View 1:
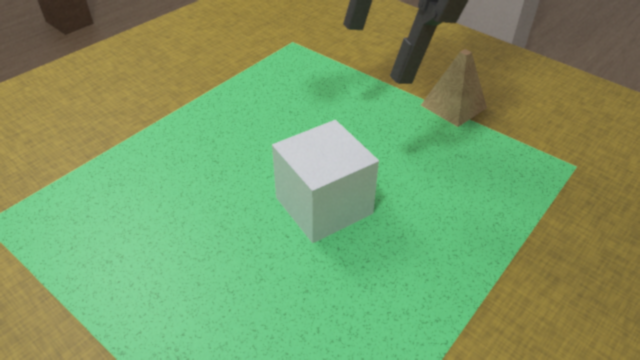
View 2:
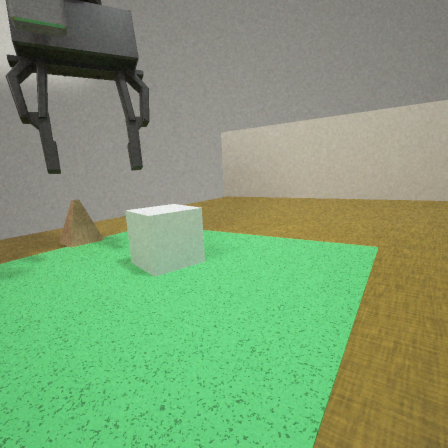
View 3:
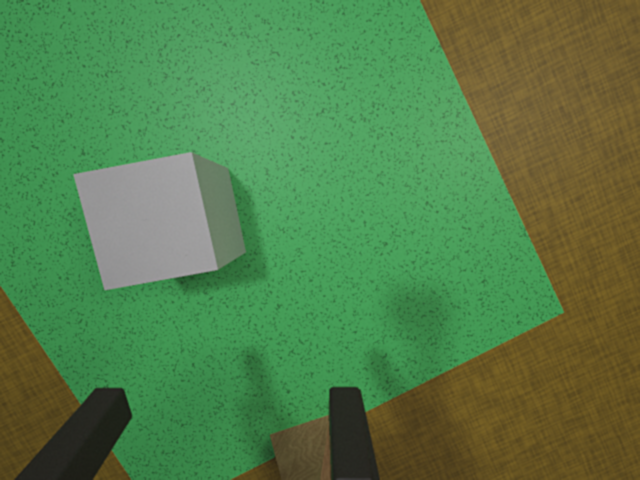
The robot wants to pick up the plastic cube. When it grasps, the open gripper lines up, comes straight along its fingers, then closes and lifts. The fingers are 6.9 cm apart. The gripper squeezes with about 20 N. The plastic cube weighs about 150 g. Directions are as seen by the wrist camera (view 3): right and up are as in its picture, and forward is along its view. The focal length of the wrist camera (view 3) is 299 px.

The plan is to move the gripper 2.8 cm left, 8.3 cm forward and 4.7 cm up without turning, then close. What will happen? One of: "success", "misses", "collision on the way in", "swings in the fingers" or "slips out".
collision on the way in

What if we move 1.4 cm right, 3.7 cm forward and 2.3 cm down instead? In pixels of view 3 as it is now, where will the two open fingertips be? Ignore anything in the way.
[210, 409] and [356, 408]

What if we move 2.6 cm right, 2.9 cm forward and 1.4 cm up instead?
[228, 334] and [384, 334]

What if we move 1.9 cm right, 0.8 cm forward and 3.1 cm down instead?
[193, 474] and [377, 473]

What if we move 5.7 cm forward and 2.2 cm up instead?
[198, 304] and [326, 304]
